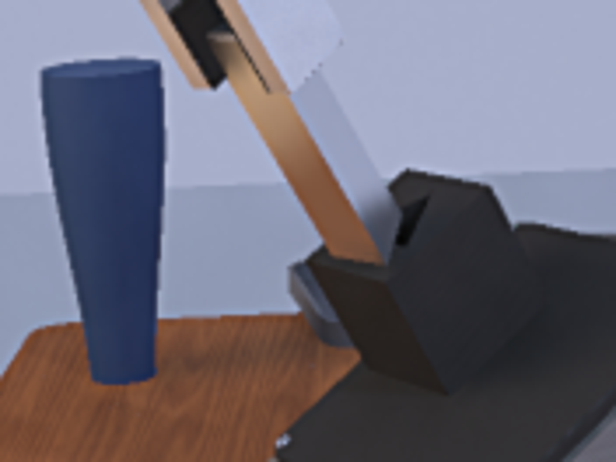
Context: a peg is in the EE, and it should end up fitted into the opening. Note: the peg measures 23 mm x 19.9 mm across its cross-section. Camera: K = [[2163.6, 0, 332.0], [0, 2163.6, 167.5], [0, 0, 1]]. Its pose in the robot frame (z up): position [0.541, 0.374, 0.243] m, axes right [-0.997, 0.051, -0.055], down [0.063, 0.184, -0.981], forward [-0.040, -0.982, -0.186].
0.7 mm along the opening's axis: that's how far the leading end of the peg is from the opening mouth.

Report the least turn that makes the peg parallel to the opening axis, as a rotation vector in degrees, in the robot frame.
[3, -1, -1]
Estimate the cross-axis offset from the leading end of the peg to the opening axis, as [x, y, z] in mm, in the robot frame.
[-6.5, -8.3, 5.5]
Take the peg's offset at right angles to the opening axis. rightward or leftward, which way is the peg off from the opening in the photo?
leftward
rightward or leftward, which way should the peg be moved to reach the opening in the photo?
rightward
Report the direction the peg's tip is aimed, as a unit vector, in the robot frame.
[-0.41, -0.30, -0.86]
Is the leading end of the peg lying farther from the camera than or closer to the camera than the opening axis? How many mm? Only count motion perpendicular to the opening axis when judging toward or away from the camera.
closer, 8.3 mm
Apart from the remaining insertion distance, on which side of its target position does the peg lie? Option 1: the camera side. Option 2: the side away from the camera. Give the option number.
1
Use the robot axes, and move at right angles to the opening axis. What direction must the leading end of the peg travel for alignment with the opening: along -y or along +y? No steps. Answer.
-y
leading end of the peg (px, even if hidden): (375,248)
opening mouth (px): (396,223)
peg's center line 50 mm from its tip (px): (294,109)
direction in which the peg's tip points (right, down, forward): [0.44, 0.76, 0.47]
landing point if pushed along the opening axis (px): (376,249)
